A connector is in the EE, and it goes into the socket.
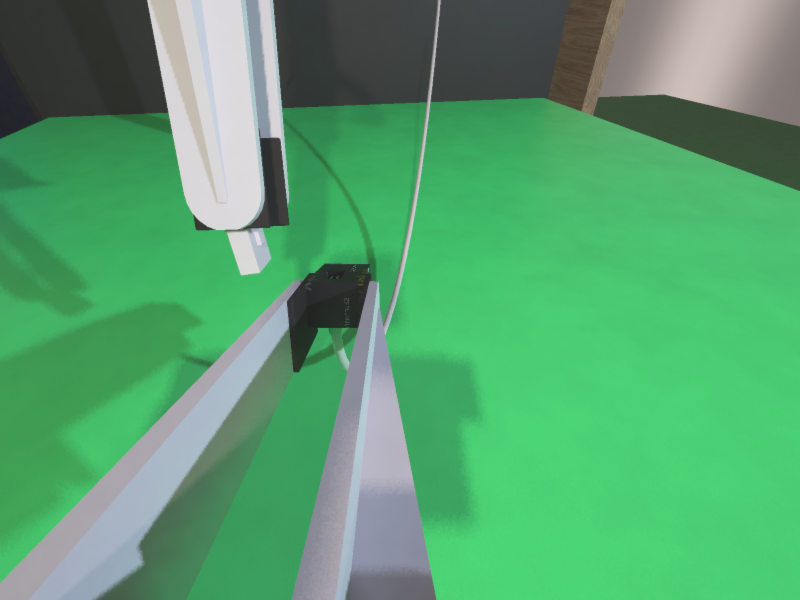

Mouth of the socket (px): x=333, y=274
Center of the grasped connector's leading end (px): x=257, y=267
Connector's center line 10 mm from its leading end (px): x=248, y=240
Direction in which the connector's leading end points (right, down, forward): [0.13, 0.90, 0.42]
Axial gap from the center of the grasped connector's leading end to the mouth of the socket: 1.9 mm
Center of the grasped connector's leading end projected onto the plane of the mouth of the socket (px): x=257, y=272

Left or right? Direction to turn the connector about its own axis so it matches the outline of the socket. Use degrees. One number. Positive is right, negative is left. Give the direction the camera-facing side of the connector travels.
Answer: -2.3

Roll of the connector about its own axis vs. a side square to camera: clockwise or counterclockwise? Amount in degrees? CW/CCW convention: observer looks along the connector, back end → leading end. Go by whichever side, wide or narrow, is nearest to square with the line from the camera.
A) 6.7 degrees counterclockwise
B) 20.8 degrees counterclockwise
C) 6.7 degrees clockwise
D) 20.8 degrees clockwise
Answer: D

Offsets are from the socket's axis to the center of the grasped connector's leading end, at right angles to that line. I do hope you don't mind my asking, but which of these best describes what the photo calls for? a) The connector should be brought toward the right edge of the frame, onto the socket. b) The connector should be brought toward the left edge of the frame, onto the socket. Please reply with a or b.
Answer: a

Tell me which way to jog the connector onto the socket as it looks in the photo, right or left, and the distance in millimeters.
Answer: Right, 26.0 millimeters

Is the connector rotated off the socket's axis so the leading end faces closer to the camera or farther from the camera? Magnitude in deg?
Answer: 7.4 degrees farther

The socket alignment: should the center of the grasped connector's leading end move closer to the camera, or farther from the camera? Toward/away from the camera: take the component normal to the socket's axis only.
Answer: Closer

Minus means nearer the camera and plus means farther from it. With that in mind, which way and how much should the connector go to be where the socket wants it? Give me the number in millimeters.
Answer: -8.6 mm

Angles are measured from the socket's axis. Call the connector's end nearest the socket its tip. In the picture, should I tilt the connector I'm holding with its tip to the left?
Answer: Yes

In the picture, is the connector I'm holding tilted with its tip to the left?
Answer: No
